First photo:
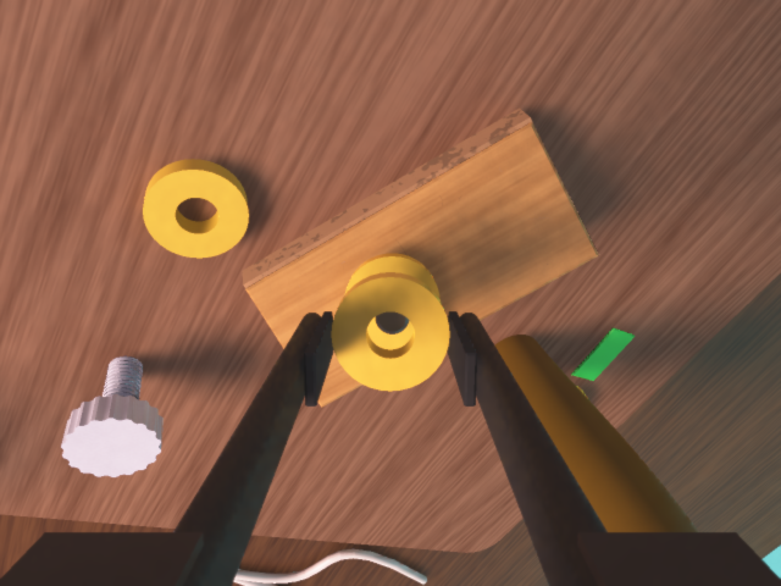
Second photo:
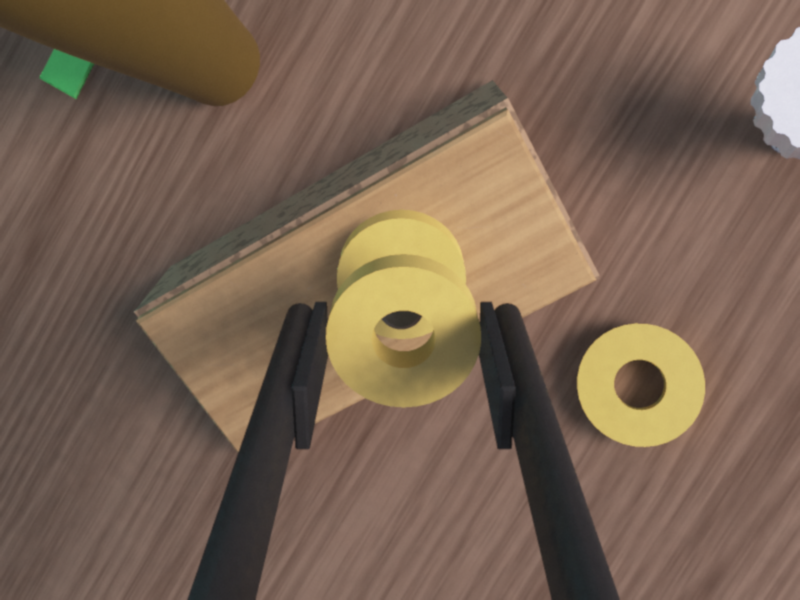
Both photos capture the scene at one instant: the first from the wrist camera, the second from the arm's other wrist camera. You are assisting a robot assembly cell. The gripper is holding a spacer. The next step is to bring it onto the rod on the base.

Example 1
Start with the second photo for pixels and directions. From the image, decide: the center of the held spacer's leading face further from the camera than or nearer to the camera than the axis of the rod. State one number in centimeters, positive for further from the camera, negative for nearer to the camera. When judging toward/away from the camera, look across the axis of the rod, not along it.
-0.04

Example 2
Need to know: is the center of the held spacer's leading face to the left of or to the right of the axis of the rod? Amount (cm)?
0.05 cm right

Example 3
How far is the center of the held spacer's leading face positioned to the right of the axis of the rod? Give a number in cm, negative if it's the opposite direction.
0.05

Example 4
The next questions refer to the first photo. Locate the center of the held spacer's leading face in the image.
[390, 327]

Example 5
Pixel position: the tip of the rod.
[392, 318]

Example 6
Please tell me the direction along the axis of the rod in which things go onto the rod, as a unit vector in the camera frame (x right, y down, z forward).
[0.00, -0.21, 0.98]

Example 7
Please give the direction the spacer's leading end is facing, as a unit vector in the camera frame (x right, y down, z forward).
[0.00, -0.21, 0.98]

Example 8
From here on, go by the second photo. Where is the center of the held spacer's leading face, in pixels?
[403, 323]

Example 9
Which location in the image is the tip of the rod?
[401, 310]

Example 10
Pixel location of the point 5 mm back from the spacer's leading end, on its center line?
[403, 334]

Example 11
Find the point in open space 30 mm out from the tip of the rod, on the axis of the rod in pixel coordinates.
[400, 377]

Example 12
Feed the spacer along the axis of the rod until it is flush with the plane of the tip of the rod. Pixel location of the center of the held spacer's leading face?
[403, 309]

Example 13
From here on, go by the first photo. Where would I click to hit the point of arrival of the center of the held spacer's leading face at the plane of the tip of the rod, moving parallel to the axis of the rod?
[390, 320]
